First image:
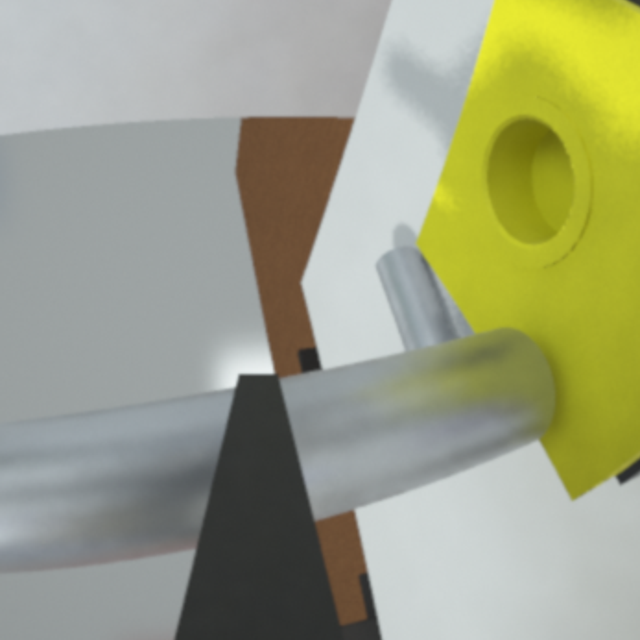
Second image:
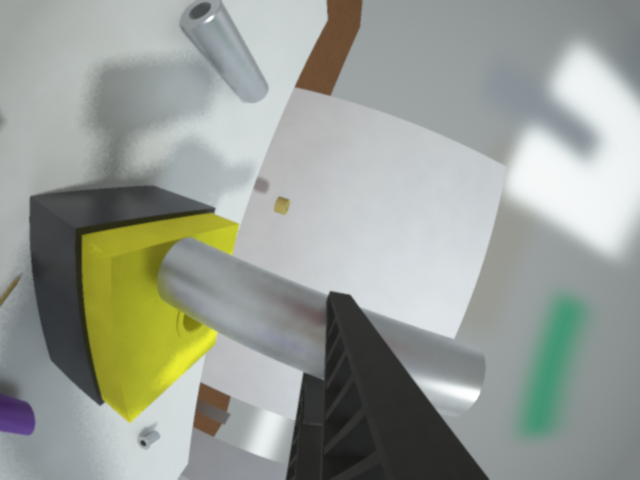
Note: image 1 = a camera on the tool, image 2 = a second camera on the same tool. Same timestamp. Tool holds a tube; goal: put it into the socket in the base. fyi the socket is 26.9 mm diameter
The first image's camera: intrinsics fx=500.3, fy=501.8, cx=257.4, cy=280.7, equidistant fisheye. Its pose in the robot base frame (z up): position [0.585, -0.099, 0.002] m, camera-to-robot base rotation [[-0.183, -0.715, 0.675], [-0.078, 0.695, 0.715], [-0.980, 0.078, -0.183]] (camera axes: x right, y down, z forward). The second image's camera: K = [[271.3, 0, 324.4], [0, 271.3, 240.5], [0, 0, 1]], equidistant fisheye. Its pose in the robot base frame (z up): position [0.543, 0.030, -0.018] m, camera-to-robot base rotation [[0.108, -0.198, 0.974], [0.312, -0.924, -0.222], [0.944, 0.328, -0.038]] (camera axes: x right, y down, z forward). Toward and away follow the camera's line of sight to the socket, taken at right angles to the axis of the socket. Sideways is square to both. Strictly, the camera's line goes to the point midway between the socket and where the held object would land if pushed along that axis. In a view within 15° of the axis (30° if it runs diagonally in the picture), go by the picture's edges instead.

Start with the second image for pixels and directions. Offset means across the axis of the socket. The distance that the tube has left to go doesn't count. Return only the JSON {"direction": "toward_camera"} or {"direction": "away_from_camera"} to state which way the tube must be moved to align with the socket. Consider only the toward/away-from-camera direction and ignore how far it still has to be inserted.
{"direction": "away_from_camera"}
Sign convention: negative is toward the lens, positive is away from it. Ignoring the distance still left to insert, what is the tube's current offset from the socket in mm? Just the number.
-42.2
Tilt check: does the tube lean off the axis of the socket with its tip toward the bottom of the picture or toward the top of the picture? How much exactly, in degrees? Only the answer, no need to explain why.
0°
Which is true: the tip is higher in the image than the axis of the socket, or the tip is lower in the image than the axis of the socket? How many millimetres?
10.7 mm higher
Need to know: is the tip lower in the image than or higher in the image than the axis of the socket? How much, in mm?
10.7 mm higher
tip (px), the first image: (512, 386)
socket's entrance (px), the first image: (524, 182)
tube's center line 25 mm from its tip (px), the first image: (419, 417)
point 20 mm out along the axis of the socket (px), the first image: (452, 185)
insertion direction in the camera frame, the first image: [0.96, -0.14, 0.24]
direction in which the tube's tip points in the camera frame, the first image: [0.96, -0.14, 0.24]
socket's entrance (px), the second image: (199, 308)
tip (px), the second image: (180, 270)
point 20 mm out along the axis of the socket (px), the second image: (232, 325)
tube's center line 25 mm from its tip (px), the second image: (236, 298)
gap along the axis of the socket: 6.1 mm
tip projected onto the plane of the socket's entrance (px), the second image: (169, 264)
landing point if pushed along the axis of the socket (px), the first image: (531, 380)
